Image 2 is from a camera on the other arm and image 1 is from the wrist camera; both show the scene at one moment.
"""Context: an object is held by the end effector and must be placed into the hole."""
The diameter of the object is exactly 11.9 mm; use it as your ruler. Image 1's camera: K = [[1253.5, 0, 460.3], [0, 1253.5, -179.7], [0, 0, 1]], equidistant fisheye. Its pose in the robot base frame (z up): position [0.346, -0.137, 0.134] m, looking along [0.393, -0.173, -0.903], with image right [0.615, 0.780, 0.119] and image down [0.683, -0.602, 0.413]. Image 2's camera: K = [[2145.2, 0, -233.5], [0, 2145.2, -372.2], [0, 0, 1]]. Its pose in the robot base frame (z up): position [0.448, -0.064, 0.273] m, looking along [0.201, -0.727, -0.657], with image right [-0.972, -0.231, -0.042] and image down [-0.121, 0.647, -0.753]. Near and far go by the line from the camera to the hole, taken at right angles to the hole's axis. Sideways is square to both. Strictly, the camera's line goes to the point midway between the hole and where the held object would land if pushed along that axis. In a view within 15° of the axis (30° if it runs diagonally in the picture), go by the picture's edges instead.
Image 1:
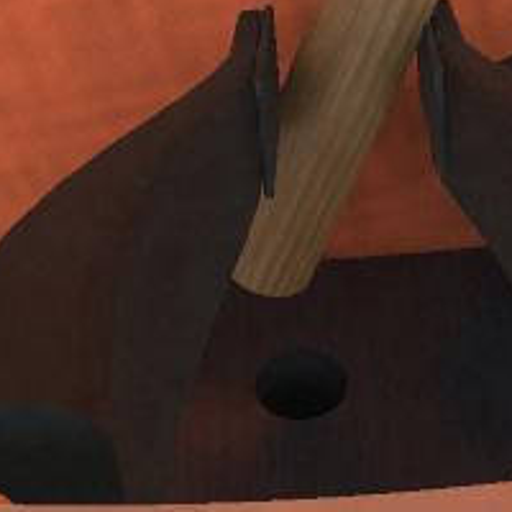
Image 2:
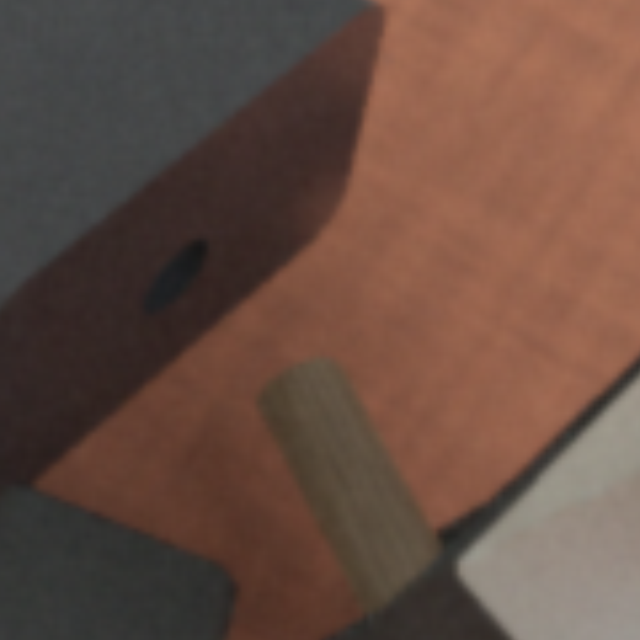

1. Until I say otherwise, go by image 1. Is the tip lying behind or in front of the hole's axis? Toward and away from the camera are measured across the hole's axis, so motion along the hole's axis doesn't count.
behind
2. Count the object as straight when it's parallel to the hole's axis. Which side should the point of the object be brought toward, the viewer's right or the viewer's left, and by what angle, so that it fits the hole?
The viewer's right, 22°
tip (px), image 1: (265, 261)
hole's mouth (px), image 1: (301, 384)
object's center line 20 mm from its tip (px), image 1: (314, 145)
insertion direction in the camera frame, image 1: [0.01, 0.91, 0.42]
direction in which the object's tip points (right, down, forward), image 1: [-0.37, 0.86, 0.35]
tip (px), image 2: (299, 386)
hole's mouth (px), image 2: (176, 276)
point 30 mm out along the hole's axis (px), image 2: (360, 443)
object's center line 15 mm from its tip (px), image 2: (357, 494)
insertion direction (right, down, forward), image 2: [-0.63, -0.49, 0.60]
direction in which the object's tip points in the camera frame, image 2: [-0.28, -0.62, 0.73]
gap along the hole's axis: 19.0 mm
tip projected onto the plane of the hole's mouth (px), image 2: (186, 284)
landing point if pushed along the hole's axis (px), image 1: (281, 359)
